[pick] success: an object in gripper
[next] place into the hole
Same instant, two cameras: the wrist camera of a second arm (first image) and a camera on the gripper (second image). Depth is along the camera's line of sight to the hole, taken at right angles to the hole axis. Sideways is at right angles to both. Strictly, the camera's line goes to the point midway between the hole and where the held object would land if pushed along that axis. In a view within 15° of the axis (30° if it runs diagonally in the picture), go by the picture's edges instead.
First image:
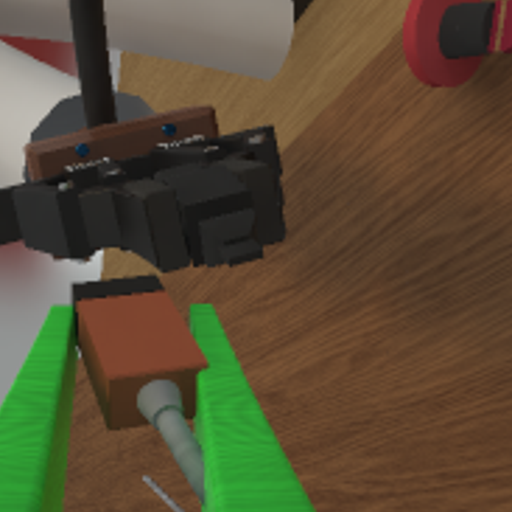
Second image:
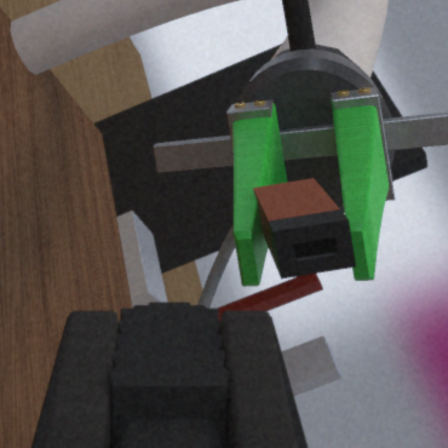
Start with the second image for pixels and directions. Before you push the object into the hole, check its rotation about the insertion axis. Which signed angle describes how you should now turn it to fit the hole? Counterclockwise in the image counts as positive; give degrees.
+9°
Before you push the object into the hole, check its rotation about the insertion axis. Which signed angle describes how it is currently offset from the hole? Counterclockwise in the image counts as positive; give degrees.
-9°
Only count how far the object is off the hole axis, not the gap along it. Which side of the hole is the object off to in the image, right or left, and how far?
Left, 33.9 mm
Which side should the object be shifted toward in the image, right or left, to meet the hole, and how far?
Right, 33.9 mm
